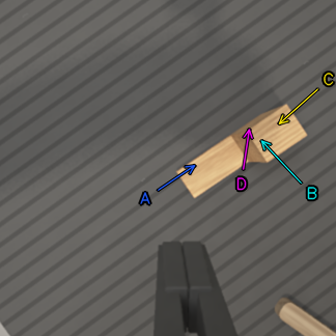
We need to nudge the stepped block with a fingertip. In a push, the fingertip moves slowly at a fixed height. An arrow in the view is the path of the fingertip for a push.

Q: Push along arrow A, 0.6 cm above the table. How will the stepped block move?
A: It slides along with almost no turn.
